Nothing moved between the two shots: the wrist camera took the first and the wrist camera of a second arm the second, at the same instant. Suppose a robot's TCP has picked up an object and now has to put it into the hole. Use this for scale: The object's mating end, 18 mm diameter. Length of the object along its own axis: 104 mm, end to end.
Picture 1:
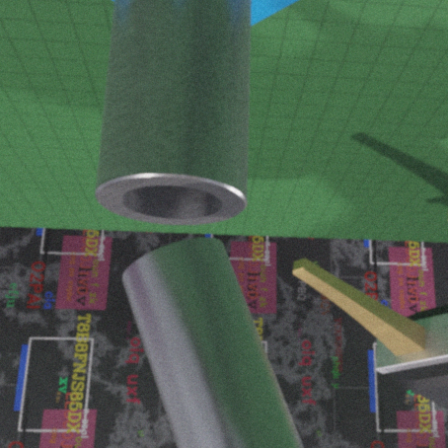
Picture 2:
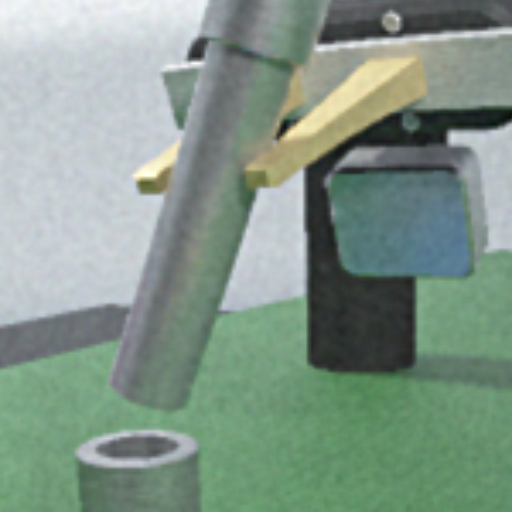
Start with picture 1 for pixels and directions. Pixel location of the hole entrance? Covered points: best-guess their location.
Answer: [172, 203]

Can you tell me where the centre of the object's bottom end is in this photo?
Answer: [173, 263]

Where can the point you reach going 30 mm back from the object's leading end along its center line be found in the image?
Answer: [235, 432]

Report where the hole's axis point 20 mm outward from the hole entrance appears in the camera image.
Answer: [165, 312]

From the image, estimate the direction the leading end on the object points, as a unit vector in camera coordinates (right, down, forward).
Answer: [-0.38, -0.86, 0.35]

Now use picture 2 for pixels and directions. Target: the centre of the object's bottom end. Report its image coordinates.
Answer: [148, 390]

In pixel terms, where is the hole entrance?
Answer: [137, 447]

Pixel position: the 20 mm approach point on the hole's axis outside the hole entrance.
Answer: [131, 357]

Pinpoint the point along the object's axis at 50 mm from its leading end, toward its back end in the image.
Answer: [217, 172]

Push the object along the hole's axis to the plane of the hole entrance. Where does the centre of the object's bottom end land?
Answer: [151, 443]

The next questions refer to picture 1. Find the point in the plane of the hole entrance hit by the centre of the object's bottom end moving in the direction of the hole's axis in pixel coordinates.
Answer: [177, 197]

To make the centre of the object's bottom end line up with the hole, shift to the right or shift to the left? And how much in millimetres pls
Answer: left, 0.9 mm

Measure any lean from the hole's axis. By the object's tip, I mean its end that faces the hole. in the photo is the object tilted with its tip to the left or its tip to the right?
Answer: left

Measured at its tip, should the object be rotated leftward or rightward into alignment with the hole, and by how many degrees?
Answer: Rightward, 21.4°

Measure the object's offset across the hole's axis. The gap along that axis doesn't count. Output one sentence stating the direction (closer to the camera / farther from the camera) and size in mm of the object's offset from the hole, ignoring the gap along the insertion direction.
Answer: The object is 3.6 mm closer to the camera.

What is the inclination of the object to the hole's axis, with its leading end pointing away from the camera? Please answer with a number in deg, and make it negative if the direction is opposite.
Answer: 7.6

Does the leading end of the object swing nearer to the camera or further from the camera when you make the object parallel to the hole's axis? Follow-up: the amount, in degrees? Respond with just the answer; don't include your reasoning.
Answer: nearer, 7.6°
